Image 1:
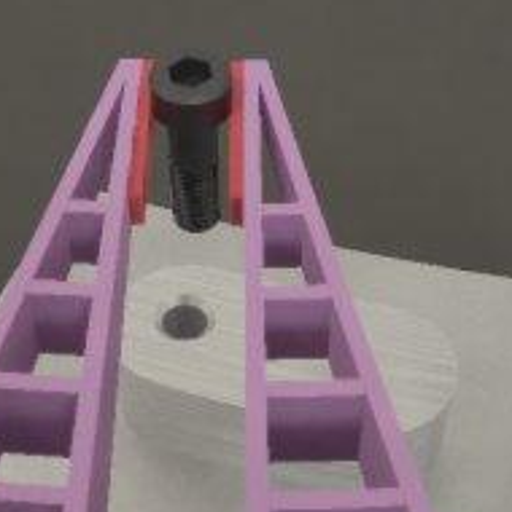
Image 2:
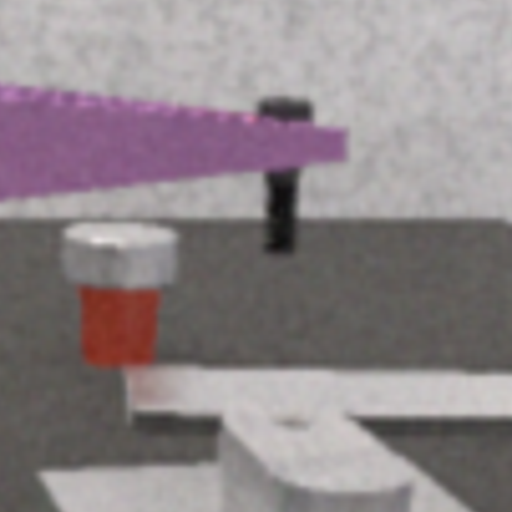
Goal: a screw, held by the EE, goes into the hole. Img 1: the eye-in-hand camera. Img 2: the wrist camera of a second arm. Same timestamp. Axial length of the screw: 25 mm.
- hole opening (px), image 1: (184, 317)
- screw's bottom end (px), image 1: (196, 217)
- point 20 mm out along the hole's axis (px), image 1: (179, 230)
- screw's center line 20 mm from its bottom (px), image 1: (191, 102)
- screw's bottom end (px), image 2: (279, 252)
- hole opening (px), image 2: (293, 420)
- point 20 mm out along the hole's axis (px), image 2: (299, 308)
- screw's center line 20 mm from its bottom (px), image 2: (284, 129)
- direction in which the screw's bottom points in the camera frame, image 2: [-0.05, 0.93, 0.36]
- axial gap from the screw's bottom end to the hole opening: 30.4 mm
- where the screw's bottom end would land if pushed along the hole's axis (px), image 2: (270, 429)
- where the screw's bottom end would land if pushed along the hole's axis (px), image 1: (203, 354)
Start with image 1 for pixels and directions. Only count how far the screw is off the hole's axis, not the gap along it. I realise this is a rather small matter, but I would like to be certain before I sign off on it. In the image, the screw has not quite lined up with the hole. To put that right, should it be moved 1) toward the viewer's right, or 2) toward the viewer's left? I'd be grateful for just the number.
2
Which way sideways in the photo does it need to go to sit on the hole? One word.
left
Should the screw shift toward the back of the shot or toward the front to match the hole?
Toward the back
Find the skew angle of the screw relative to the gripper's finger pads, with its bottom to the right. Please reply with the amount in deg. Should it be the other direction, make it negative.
0.0
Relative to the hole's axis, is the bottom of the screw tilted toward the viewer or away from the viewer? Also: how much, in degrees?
away, 0.9 deg
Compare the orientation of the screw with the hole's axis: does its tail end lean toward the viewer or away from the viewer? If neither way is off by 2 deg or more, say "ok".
ok
